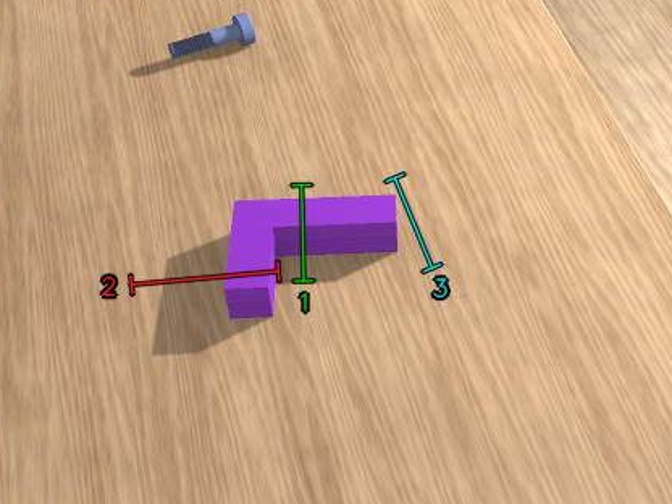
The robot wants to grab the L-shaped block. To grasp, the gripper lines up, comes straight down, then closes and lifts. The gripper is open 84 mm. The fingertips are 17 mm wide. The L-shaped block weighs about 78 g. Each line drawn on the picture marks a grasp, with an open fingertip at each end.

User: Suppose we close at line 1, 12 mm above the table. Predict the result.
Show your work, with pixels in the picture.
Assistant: Open fingertips: (301, 185) and (303, 281)
Way in: clear.
The fingers overlap it by 12 mm from their tips.
Width at the pads: 24 mm
Once gripped, the pads press on it head-on.
Weight: about 78 g
Center of mass: (294, 241), 13 mm horizontally from the middle of where it's gripped
The pads can hold that.
Answer: It's held firmly, and lifts cleanly.
